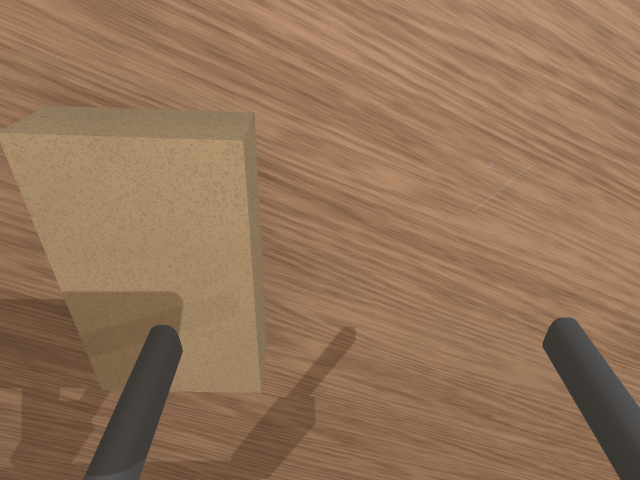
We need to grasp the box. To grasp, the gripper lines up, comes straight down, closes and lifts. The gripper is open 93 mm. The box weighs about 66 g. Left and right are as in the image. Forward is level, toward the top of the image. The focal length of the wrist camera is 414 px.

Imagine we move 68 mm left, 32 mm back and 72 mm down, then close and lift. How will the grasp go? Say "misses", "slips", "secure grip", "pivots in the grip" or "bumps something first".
secure grip

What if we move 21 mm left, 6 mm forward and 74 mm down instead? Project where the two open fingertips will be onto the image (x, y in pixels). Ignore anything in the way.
[177, 187] and [411, 182]

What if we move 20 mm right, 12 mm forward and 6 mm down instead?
[259, 288] and [626, 281]
